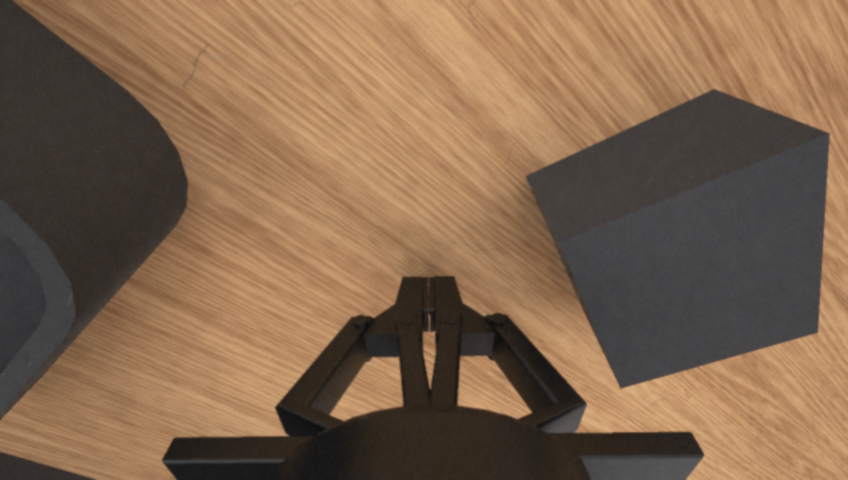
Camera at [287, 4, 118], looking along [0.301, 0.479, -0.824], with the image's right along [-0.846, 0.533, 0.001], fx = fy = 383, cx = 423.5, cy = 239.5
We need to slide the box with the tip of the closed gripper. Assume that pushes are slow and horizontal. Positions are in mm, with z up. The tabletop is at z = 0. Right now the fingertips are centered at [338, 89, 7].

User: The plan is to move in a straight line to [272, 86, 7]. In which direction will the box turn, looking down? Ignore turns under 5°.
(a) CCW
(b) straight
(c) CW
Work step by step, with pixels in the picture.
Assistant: The push goes from [428, 287] to [594, 201].
In the picture, it goes mostly right.
The center of mass is at [663, 250]. Projected to the push's height, it's at [645, 229].
The push's line passes above the center of mass.
Pushing right, above the center of mass, turns it clockwise.
Answer: c
